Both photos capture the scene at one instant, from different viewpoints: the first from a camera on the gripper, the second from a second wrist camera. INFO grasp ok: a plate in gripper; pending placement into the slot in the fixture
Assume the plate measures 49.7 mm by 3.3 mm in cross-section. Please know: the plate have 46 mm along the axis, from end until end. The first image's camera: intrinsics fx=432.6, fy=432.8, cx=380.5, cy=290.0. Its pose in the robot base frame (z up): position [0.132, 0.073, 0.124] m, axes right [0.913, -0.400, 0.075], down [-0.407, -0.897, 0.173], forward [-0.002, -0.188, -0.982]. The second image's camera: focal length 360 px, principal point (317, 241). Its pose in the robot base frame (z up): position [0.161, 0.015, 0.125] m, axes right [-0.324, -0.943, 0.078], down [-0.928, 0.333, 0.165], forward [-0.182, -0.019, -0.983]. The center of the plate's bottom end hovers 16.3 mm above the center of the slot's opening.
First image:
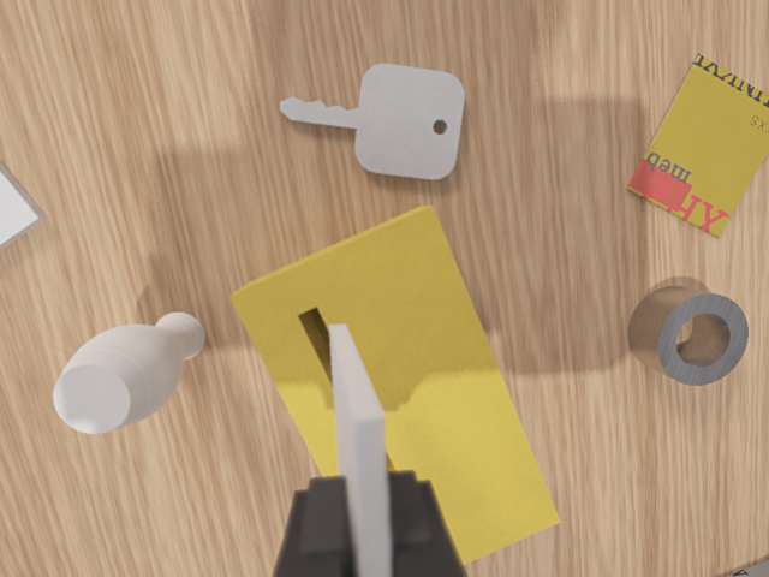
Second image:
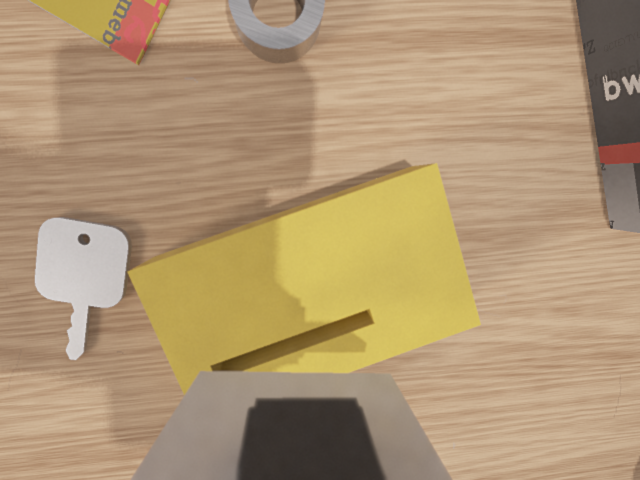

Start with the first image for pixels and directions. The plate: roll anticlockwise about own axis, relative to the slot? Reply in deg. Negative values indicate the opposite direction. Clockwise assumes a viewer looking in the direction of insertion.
-21
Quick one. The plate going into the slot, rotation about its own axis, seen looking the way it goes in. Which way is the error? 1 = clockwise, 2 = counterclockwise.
1
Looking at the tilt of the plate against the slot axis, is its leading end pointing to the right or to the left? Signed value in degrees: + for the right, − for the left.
-5
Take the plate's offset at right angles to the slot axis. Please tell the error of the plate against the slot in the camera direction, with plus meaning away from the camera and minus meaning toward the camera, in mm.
+0.8 mm
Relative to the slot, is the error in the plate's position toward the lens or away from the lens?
Away from the lens
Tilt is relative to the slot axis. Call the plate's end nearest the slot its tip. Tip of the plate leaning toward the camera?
No
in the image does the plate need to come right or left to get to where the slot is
right
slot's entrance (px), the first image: (351, 401)
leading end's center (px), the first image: (344, 436)
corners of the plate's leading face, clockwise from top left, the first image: (329, 325), (345, 323), (357, 539), (343, 541)
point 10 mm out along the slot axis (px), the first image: (351, 419)
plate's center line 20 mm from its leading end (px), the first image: (354, 491)
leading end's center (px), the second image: (296, 378)
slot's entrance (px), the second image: (293, 344)
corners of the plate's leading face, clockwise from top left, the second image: (200, 370), (390, 373), (389, 385), (200, 383)
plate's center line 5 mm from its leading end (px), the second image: (296, 387)
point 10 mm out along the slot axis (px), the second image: (293, 360)
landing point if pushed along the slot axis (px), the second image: (295, 349)
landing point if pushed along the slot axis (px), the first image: (344, 404)
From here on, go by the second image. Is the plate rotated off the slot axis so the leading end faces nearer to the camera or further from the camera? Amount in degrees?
further, 6°
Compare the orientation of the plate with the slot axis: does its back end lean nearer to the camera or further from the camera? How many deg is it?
nearer, 6°
